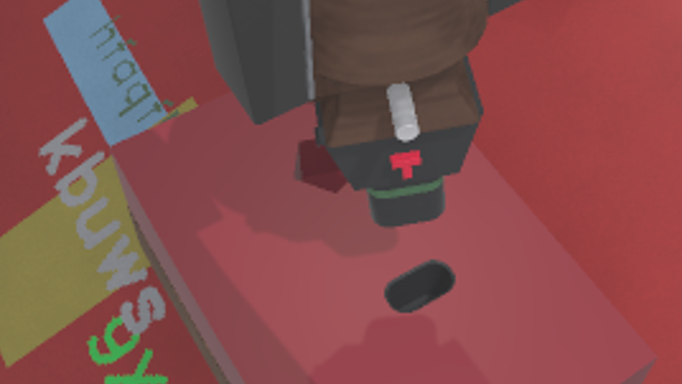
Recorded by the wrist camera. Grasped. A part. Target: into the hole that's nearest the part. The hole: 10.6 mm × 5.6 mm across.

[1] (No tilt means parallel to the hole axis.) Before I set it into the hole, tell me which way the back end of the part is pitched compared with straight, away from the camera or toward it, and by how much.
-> Away from the camera by 3°
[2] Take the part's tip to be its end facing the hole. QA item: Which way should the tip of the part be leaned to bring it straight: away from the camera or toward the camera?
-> The tip should be leaned 3° away from the camera.
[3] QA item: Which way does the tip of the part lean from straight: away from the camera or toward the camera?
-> The tip leans 3° toward the camera.
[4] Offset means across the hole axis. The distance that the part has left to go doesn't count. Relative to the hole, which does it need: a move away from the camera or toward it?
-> toward
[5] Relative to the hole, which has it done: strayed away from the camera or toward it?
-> away
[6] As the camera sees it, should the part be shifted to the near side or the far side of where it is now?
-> the near side
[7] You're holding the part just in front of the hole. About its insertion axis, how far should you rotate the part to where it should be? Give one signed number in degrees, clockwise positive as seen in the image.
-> -24°
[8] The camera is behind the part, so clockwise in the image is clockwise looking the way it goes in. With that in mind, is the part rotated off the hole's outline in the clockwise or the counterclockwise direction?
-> It's rotated off in the clockwise direction.
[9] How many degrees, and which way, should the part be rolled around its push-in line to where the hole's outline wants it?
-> 24° counterclockwise.
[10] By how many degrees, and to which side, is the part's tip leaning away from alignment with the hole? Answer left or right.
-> 6 degrees, right
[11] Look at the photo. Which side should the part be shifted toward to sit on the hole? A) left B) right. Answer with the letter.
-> B
